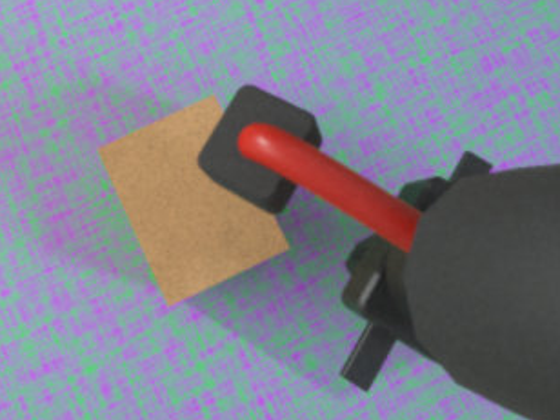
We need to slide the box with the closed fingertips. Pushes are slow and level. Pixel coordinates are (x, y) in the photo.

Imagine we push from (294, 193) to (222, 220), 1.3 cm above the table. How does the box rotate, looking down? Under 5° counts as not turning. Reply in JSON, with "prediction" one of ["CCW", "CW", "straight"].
{"prediction": "CW"}
